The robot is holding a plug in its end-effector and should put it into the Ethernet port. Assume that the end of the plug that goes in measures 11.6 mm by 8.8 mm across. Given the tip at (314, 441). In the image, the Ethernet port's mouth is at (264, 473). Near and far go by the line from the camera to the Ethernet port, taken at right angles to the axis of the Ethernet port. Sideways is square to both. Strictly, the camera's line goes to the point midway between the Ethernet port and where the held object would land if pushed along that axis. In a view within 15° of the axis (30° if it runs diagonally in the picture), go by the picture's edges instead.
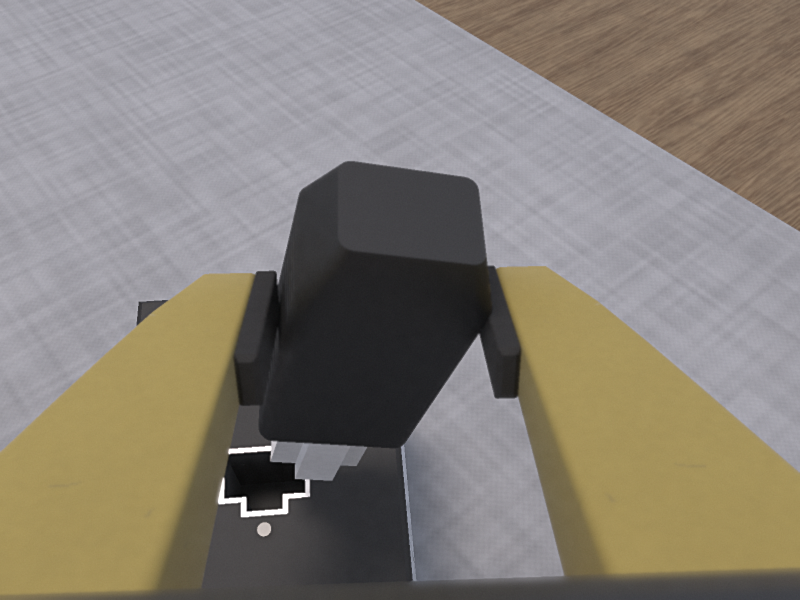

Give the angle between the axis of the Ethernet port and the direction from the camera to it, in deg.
21 deg
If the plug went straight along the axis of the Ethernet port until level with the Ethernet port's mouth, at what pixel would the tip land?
(320, 471)
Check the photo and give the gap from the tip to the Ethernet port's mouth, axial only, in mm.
12.5 mm
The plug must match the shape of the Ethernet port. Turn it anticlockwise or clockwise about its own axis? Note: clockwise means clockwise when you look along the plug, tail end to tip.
anticlockwise
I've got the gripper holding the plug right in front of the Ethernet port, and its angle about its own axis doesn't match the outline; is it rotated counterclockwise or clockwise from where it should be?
It's rotated 3° clockwise from where it should be.
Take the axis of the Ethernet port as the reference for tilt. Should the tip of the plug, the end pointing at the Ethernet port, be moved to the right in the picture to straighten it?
Yes
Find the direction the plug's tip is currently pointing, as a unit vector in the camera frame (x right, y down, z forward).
[-0.25, 0.52, 0.82]
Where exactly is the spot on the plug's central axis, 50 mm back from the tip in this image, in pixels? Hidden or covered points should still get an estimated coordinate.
(406, 223)
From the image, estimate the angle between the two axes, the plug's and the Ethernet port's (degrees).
14 deg
